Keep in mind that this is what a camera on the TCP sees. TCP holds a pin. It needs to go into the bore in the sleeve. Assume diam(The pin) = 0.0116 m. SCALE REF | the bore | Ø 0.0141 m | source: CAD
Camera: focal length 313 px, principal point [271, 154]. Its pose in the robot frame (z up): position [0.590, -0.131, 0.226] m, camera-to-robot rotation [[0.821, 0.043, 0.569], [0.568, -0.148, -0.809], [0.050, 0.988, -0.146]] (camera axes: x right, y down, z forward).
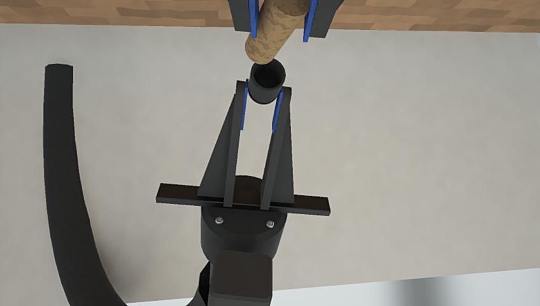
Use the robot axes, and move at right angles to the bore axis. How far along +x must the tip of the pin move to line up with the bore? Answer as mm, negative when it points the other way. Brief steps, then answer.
Move right ≈ 5.8 mm, along [0.85, 0.43, 0.29]
Move farther from the camera ≈ 4.3 mm, along [0.25, 0.15, -0.96]
x: 5.8 × 0.85 + 4.3 × 0.25 = 6.0 mm
Answer: +6.0

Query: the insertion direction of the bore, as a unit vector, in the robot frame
[0.46, -0.89, -0.02]

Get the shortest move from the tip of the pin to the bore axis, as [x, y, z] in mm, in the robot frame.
[6.0, 3.1, -2.5]

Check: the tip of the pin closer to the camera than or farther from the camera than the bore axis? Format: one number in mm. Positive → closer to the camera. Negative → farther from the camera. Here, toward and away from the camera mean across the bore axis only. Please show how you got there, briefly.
Tip at [260, 48], bore at [268, 73]
Gap along the axis ≈ 30.2 mm
Pushed straight in, it lands at [254, 78]
Its miss has a component of 9.0 px closer to the camera
Scale that way ≈ 2.06 px/mm
Offset = 9.0 / 2.06 = 4.4 mm
Answer: +4.4
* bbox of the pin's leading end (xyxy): [244, 33, 275, 64]
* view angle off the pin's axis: 26°
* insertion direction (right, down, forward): [-0.13, 0.13, 0.98]
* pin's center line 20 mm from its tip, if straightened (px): [267, 18]
